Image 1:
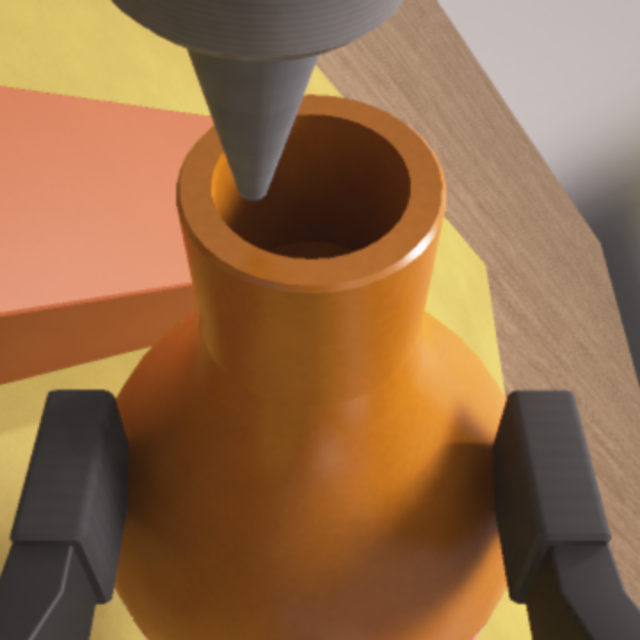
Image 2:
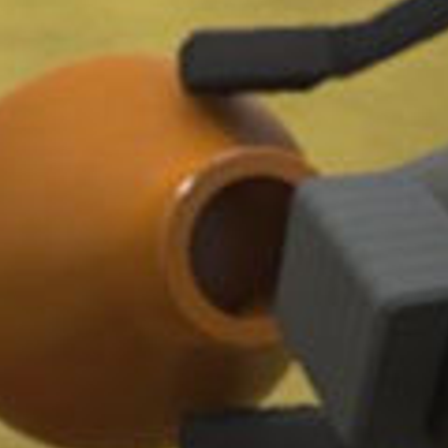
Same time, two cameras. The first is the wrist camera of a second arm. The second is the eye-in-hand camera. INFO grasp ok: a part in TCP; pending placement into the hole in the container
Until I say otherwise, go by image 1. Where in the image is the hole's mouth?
[311, 182]
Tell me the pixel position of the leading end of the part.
[252, 190]
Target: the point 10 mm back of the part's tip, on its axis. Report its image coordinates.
[253, 66]
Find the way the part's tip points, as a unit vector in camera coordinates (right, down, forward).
[-0.07, 0.52, 0.85]
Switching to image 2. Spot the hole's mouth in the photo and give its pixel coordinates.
[258, 248]
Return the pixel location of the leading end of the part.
[313, 285]
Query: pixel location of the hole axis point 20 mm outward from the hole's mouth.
[331, 241]
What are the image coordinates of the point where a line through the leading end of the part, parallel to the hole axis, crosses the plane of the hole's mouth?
[300, 285]
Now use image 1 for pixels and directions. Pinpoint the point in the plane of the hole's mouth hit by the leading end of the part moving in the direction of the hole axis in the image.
[255, 227]
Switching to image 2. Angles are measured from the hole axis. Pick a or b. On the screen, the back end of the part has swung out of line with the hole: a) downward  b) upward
b
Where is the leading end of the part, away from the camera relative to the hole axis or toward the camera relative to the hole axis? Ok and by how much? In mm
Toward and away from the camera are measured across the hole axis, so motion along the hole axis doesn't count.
4.8 mm away
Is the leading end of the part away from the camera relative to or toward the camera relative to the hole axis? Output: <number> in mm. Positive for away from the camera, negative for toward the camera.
4.8
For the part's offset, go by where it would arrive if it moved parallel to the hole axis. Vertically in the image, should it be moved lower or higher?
Higher
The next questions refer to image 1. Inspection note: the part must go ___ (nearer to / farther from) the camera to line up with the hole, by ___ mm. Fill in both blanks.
Farther from, 4.5 mm
